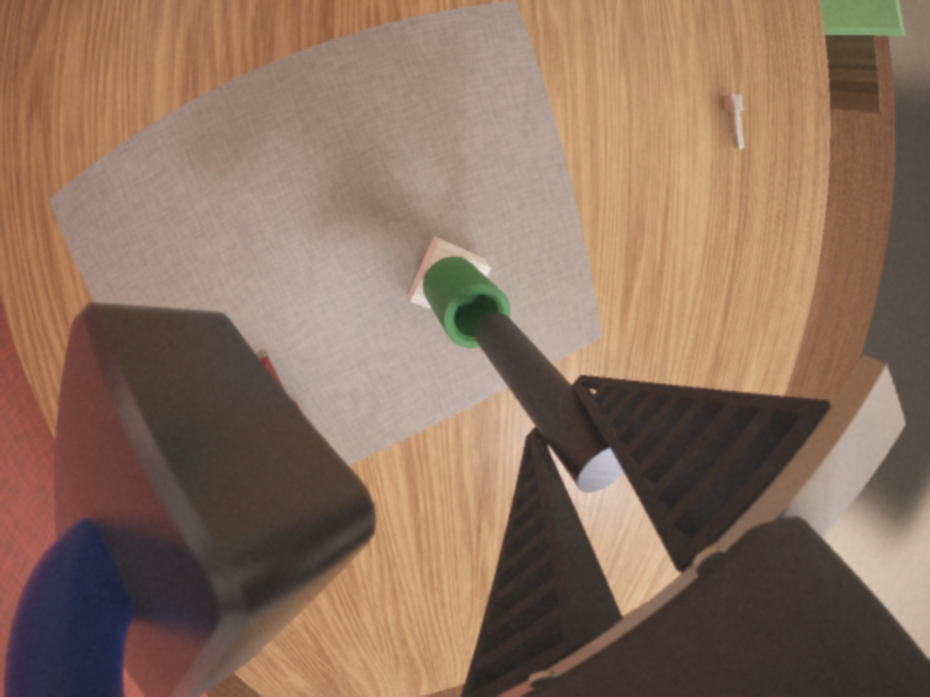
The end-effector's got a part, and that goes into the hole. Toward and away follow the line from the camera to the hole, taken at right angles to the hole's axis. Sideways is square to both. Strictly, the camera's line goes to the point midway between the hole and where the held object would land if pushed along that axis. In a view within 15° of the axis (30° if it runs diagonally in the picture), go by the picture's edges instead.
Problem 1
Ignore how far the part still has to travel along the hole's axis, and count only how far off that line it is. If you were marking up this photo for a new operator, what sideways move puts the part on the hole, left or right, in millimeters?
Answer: Left, 1.9 mm

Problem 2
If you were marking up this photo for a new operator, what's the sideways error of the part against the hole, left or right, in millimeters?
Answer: Right, 1.9 mm
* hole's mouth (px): (478, 317)
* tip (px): (485, 321)
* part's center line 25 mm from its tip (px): (504, 343)
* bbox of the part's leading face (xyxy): [477, 313, 493, 328]
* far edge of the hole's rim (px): (490, 332)
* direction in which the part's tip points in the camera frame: [-0.29, -0.46, 0.84]
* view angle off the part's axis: 33°
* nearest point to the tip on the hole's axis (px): (482, 323)
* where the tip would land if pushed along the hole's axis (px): (480, 315)
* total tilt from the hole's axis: 0°
